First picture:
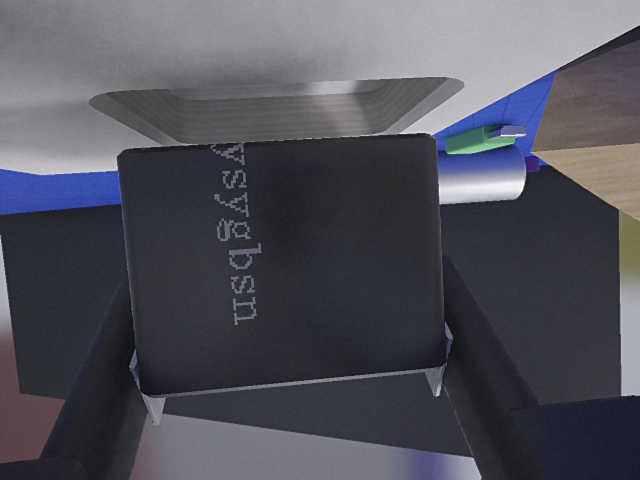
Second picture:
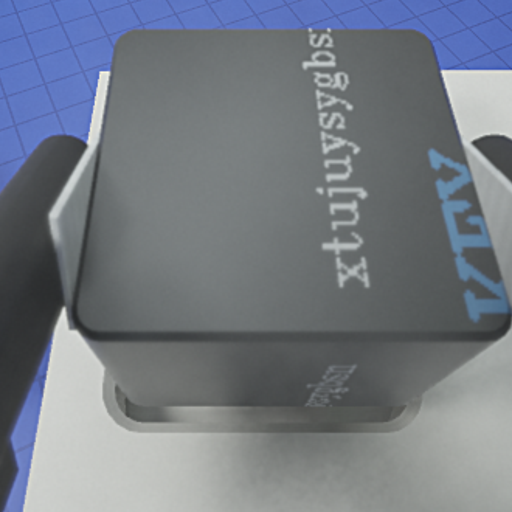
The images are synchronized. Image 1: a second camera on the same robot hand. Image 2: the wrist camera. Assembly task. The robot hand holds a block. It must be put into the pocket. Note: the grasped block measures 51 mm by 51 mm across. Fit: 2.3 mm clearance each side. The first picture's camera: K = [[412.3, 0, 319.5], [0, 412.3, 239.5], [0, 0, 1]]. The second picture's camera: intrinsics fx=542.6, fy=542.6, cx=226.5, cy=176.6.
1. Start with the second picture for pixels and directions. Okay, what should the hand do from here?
It's lined up and straight, so slide it straight in.
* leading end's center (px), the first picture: [282, 160]
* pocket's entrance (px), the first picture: [283, 126]
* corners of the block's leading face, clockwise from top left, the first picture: [116, 149], [436, 132], [371, 166], [191, 177]
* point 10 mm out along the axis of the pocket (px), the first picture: [287, 173]
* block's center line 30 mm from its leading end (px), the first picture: [292, 299]
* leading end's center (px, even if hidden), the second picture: [265, 268]
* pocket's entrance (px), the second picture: [258, 276]
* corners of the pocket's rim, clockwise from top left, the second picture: [137, 166], [372, 166], [417, 420], [109, 421]
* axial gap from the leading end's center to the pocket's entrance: 7.3 mm
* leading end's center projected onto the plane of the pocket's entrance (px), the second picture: [263, 282]
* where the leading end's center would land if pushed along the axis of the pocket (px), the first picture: [279, 125]
